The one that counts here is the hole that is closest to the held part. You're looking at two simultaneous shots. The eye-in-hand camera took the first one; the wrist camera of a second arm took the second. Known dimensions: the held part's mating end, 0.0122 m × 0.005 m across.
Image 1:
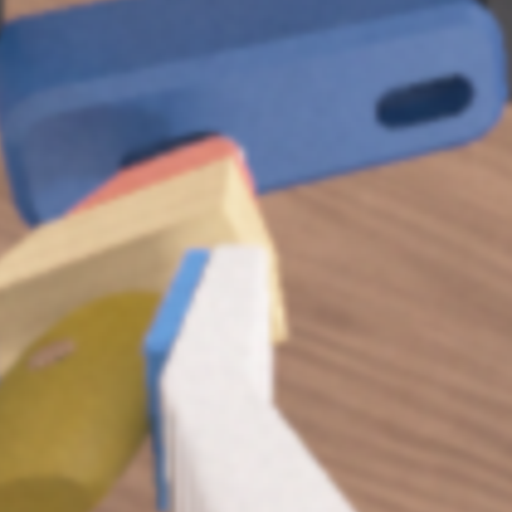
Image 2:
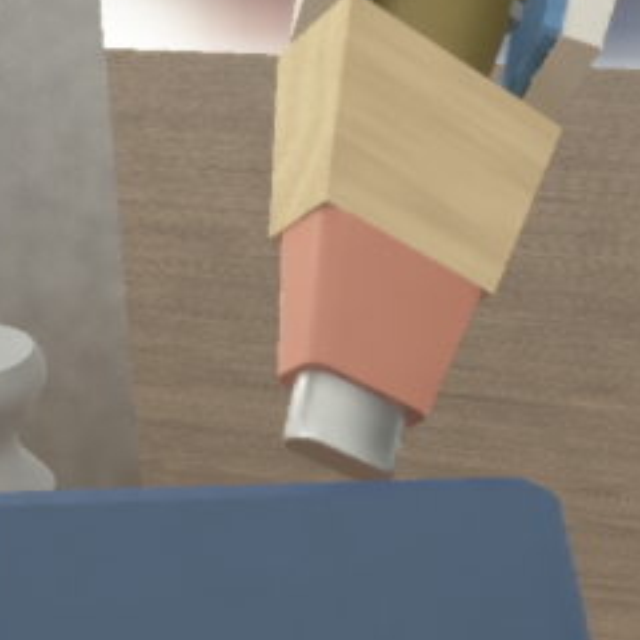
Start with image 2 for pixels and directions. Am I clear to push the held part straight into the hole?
No. Tilt the held part's rear end 21.6° left, pivoting on its tip. Roll it 15.0° clockwise, as seen from its rear end. Move the held part 0.0006 m right and 0.0016 m away from the camera. Then guide it straight in.
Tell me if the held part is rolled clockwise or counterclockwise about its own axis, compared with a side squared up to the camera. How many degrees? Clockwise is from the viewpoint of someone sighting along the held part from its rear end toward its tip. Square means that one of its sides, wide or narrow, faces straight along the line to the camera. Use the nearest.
Counterclockwise, 29.6°
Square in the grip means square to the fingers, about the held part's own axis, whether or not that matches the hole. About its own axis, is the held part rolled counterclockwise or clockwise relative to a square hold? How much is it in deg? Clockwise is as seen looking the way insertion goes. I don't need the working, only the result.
Counterclockwise, 21.0°
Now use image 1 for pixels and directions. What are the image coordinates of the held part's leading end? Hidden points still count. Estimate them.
[193, 166]
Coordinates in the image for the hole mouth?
[175, 160]
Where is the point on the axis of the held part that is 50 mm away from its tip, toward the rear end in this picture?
[86, 375]
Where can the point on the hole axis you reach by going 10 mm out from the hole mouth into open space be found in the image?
[192, 196]
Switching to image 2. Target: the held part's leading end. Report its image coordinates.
[338, 461]
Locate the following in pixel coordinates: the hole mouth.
[354, 518]
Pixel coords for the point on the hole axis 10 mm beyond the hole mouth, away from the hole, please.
[337, 422]
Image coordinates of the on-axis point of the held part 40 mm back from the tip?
[419, 97]
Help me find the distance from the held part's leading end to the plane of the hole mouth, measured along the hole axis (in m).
0.0054 m
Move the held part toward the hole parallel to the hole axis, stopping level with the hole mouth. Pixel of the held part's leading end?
[347, 513]
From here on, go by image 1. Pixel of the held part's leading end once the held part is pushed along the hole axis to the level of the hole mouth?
[183, 147]
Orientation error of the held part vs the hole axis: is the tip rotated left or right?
Right
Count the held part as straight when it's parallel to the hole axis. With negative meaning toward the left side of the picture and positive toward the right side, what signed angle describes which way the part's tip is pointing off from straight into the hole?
+17.3°
